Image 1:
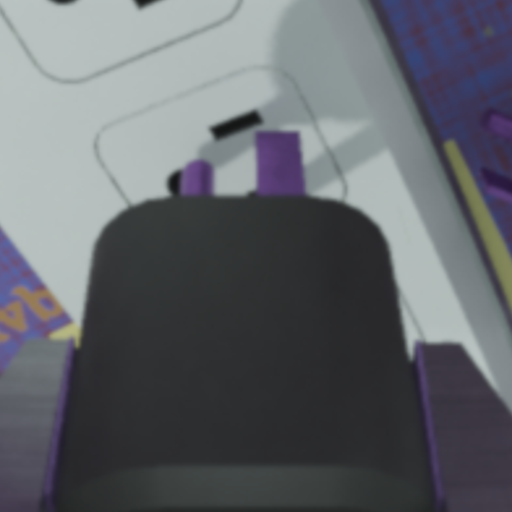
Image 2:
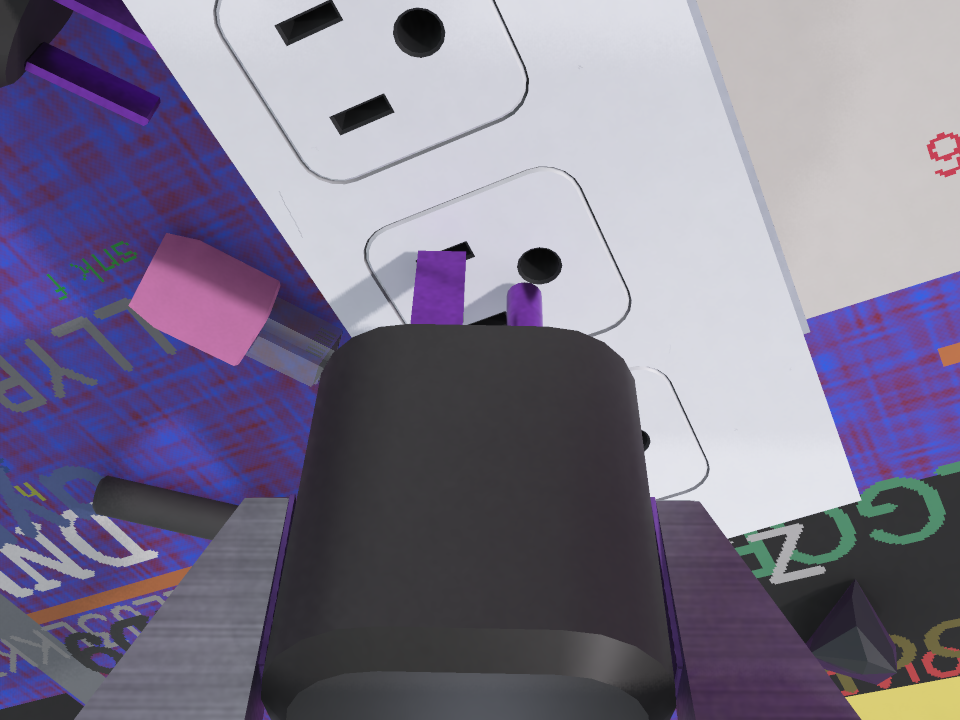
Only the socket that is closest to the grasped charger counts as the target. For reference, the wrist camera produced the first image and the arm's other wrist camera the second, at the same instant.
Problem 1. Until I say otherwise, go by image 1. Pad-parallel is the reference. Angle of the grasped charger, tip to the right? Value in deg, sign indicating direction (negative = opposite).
-1.0
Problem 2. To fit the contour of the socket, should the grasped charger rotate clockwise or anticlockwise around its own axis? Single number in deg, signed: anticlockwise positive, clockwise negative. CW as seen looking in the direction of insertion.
25.4
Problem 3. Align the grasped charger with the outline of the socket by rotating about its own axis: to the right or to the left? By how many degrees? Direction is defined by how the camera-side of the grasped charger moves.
25.4 degrees left
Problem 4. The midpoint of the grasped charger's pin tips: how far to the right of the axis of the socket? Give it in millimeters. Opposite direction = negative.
2.5
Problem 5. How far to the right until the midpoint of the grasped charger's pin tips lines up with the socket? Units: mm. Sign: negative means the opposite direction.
-2.5
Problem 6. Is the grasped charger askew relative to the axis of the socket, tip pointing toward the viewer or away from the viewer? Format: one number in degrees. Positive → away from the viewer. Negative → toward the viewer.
1.1
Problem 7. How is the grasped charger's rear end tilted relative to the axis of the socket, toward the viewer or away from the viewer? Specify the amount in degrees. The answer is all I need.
1.1 degrees toward
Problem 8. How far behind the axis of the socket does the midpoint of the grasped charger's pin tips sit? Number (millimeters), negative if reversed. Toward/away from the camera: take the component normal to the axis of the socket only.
-1.1
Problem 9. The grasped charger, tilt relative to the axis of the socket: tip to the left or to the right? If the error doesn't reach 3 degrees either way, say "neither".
neither
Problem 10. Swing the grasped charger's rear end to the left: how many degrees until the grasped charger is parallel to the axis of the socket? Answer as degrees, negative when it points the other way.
0.6
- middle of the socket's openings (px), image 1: [222, 170]
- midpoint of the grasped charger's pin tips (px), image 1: [240, 170]
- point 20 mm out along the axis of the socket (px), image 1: [219, 262]
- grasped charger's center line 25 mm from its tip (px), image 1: [241, 287]
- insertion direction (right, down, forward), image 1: [-0.01, -0.62, 0.78]
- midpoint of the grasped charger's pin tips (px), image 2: [480, 293]
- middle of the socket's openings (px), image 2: [499, 280]
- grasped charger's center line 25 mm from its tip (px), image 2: [476, 421]
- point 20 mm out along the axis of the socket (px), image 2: [500, 376]
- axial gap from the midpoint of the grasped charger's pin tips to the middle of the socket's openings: 1.4 mm
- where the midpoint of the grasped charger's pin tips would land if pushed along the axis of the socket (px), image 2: [480, 287]
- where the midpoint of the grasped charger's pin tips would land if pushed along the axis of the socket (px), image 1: [240, 164]
